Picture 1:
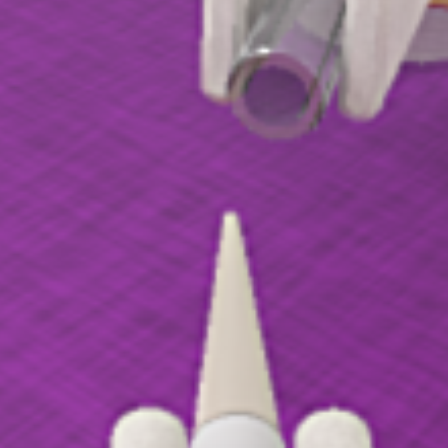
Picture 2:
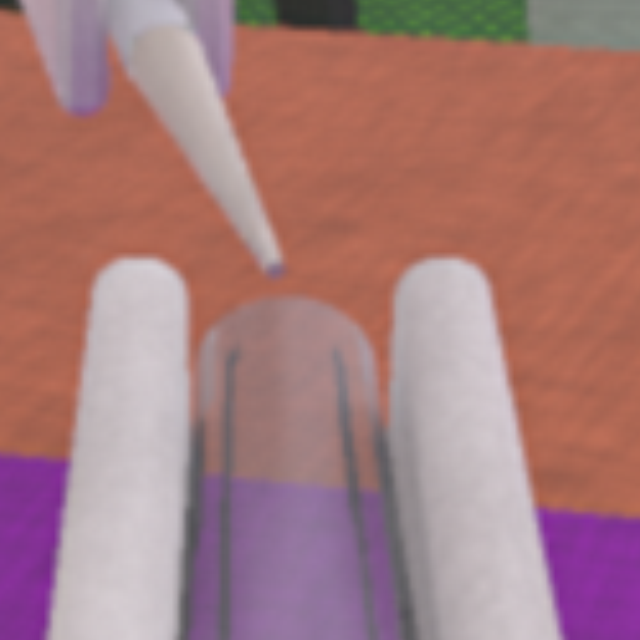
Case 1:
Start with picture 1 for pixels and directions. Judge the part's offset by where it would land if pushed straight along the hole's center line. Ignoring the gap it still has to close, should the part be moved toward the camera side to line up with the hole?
Yes
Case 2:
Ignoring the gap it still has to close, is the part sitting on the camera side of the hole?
No
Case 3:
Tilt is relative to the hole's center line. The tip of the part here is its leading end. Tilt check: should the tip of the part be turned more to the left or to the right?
right
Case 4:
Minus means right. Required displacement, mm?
1.1 mm
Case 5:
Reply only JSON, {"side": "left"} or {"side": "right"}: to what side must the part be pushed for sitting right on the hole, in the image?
{"side": "left"}
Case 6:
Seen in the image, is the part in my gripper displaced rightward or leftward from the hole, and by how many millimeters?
Rightward, 1.1 mm
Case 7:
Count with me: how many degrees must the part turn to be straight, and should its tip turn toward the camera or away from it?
12 degrees, toward the camera.
